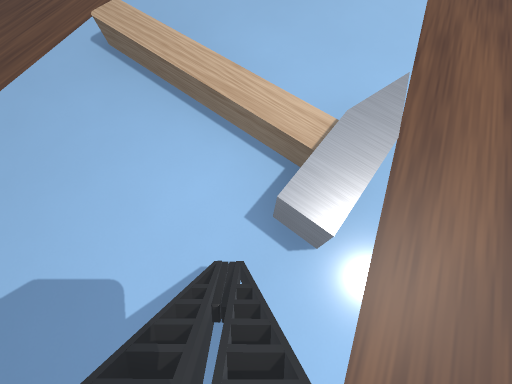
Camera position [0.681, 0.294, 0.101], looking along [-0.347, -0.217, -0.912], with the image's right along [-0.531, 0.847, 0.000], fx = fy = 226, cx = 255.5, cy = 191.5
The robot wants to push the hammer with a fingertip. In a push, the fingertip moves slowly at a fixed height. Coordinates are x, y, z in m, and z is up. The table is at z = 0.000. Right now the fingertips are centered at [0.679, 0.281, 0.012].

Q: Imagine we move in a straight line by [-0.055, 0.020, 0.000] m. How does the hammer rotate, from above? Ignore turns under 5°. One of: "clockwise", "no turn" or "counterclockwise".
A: counterclockwise
